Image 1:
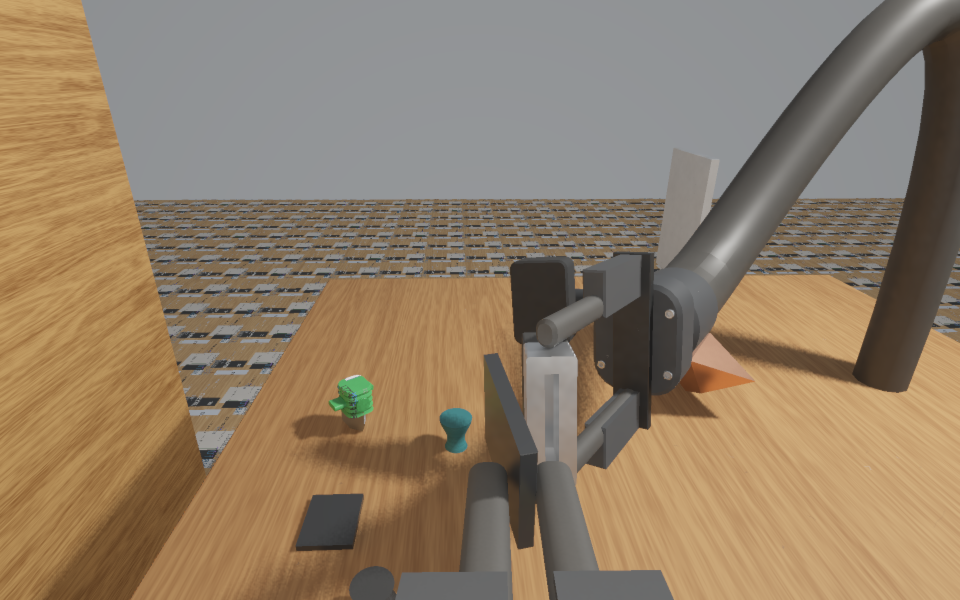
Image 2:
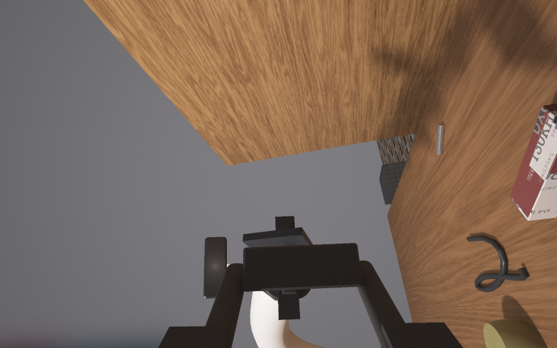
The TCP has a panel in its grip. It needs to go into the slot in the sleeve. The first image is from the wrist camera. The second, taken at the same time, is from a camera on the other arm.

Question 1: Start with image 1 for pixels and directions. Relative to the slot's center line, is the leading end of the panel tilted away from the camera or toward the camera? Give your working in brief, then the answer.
If it were straight, the panel would be seen about 22° from end-on
It's seen about 41° from end-on
Its back end leans 41 - 22 = 19° away from the camera, so its leading end points toward the camera
Final answer: Toward
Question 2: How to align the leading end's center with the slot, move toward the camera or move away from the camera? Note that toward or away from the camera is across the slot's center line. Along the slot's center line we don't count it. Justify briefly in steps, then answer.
Leading end at (491, 397), slot at (552, 423)
Gap along the axis ≈ 8.0 mm
Pushed straight in, it lands at (491, 389)
Its miss has a component of 40.5 px toward the camera
Scale that way ≈ 2.57 px/mm
Offset = 40.5 / 2.57 = 15.8 mm
Final answer: Away
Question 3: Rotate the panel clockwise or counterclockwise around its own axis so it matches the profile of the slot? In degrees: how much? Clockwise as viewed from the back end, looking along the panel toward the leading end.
Clockwise, 1 degree
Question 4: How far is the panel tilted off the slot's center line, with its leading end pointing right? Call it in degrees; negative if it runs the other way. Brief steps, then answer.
Leading end at (491, 397)
30 mm back along its center line: (512, 460)
If it were straight, that would be at (490, 436)
The difference has a component of 18.4 px right
At about 3.37 px/mm, that's 18.4 / 3.37 = 5.5 mm
Its back end leans asin(5.5 / 30) = 11° that way, so its leading end points left
Final answer: -11
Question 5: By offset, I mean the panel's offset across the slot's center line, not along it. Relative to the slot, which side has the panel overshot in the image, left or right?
Left
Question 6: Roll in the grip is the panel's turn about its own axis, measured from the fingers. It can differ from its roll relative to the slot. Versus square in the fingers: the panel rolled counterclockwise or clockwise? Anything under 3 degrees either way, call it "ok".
ok
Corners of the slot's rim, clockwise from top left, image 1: (544, 374), (558, 374), (559, 470), (545, 470)
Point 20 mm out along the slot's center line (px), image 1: (558, 448)
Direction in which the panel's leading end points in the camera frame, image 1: [-0.20, -0.47, 0.86]
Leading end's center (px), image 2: (271, 234)
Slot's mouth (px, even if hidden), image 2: (297, 271)
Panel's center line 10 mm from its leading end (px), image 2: (276, 240)
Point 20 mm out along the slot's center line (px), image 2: (295, 273)
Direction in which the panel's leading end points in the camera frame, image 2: [-0.31, -0.53, -0.79]
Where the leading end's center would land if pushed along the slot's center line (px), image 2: (271, 231)
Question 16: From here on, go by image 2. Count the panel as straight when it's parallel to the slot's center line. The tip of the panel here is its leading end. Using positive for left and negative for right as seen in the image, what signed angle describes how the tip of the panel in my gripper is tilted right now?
18°
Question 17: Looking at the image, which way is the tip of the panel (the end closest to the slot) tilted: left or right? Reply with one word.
left
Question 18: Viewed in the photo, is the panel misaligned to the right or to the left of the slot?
Left
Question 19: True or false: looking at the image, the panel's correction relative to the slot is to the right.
True
